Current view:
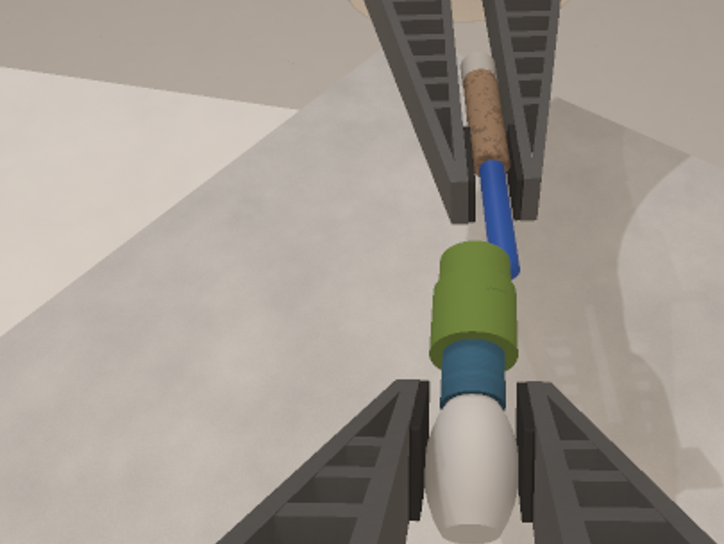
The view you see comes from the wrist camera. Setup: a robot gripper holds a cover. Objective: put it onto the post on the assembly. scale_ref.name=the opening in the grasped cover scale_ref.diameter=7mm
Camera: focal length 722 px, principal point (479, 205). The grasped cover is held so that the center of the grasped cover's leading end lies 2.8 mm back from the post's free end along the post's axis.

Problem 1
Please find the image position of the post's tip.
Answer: (506, 275)
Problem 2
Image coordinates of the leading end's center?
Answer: (475, 262)
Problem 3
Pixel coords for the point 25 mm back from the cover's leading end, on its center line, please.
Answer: (473, 366)
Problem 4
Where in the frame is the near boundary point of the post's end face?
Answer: (505, 268)
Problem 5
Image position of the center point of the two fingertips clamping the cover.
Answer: (472, 420)
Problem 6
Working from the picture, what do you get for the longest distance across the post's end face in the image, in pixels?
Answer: 22
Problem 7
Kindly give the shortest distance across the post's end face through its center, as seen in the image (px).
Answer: 13
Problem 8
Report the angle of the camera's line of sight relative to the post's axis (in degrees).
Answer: 52
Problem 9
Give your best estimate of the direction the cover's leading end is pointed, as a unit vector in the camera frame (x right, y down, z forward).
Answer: [0.01, -0.73, 0.68]
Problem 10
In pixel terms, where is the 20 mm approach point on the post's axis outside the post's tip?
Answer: (516, 351)
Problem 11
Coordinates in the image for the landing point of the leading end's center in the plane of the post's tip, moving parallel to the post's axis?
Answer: (474, 252)
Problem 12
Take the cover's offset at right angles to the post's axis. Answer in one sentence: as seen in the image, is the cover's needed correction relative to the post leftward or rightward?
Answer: Its needed correction is rightward.
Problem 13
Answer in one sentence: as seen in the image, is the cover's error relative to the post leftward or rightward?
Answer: Its error is leftward.
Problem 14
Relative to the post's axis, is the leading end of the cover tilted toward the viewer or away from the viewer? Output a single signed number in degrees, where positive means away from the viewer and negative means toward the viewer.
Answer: 0
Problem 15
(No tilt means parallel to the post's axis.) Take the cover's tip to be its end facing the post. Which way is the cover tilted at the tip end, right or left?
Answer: Right
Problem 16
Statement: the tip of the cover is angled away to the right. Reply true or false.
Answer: true
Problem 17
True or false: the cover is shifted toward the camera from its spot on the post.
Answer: True
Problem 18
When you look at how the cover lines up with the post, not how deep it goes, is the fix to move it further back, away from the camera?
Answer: Yes
